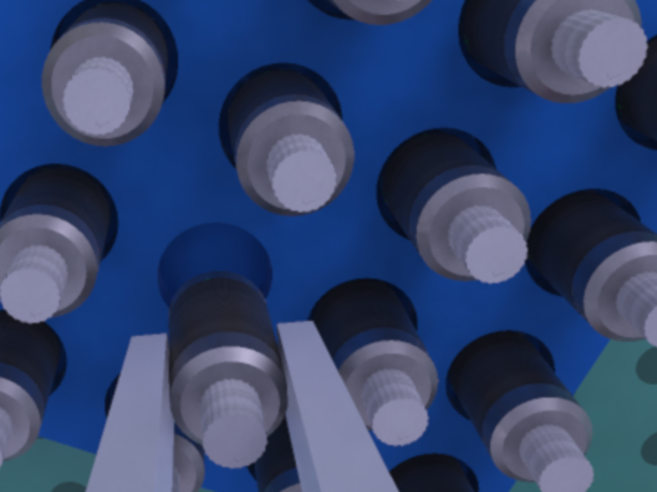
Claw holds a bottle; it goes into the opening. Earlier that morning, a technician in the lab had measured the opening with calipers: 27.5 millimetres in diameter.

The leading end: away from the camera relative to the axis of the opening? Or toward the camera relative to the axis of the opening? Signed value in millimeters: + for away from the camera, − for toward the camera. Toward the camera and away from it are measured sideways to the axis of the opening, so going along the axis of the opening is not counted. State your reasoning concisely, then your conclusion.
Leading end at (217, 312), opening at (214, 276)
Gap along the axis ≈ 10.8 mm
Pushed straight in, it lands at (216, 293)
Its miss has a component of 16.5 px away from the camera
Scale that way ≈ 3.82 px/mm
Offset = 16.5 / 3.82 = 4.3 mm
Answer: +4.3
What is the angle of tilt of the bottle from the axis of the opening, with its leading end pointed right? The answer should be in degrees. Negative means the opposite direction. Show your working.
Leading end at (217, 312)
50 mm back along its center line: (234, 434)
If it were straight, that would be at (227, 435)
The difference has a component of 6.3 px right
At about 5.66 px/mm, that's 6.3 / 5.66 = 1.1 mm
Its back end leans asin(1.1 / 50) = 1° that way, so its leading end points left
Answer: -1
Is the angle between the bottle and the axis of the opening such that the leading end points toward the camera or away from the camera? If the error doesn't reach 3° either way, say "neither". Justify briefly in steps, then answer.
Leading end at (217, 312)
50 mm back along its center line: (234, 434)
If it were straight, that would be at (227, 435)
The difference has a component of 0.0 px toward the camera
At about 4.76 px/mm, that's 0.0 / 4.76 = 0.0 mm
Its back end leans asin(0.0 / 50) = 0° that way
Answer: neither
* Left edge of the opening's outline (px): (157, 281)
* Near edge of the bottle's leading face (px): (214, 275)
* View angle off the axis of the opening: 23°
